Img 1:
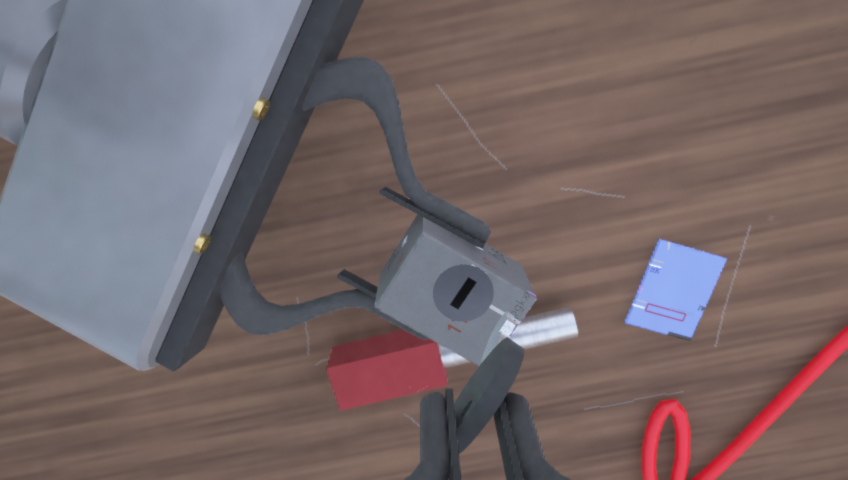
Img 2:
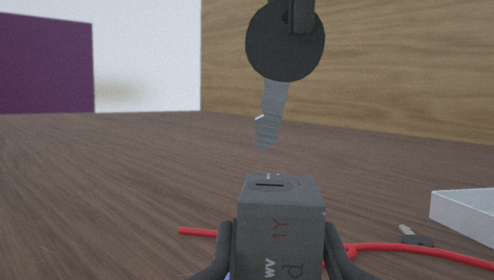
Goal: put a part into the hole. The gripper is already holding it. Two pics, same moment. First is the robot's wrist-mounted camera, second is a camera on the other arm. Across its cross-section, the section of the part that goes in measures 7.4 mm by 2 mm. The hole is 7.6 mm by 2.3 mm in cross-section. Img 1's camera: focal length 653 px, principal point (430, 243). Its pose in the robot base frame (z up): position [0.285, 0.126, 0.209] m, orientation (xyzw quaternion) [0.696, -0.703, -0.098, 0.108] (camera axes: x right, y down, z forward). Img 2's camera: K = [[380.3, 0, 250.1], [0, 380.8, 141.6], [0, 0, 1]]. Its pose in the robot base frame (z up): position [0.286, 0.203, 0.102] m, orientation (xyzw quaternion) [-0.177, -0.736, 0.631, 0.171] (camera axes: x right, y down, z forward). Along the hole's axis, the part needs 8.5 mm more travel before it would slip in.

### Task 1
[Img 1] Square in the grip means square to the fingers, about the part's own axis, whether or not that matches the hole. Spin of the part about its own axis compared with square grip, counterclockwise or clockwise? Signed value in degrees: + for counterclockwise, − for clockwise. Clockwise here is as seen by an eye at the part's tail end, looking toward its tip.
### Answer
-31
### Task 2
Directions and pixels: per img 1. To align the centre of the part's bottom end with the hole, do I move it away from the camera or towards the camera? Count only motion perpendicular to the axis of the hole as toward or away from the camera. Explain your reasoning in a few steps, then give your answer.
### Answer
Img 1: tip at (507, 317), hole at (463, 293)
Img 2: tip at (261, 148), hole at (269, 185)
Let g be the gap along the axis, d the offset away from img 1's camera, and s the offset to the right in img 1
s ≈ 7.9 mm
In img 1 it looks 6.4 mm out along the axis: 0.37 g + 0.93 d - 0.07 s = 6.4
In img 2 it looks 10.4 mm out along the axis: 0.97 g + 0.18 d + 0.18 s = 10.4
Solving: g = 8.5 mm, d = 4.1 mm
Answer: towards
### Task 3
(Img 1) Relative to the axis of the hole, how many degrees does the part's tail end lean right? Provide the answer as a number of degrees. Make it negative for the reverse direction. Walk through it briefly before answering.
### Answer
Tip at (507, 317)
30 mm back along its center line: (481, 393)
If it were straight, that would be at (530, 390)
The difference has a component of 48.7 px left
At about 6.09 px/mm, that's 48.7 / 6.09 = 8.0 mm
Its tail end leans asin(8.0 / 30) = 15° that way, so its tip points right
Answer: -15
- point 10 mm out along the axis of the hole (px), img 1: (466, 311)
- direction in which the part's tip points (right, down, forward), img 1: [0.25, -0.32, 0.91]
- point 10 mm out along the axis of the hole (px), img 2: (271, 148)
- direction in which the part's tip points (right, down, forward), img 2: [-0.19, 0.92, 0.36]
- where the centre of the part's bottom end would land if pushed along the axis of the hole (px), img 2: (260, 177)
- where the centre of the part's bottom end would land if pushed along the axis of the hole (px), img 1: (502, 301)
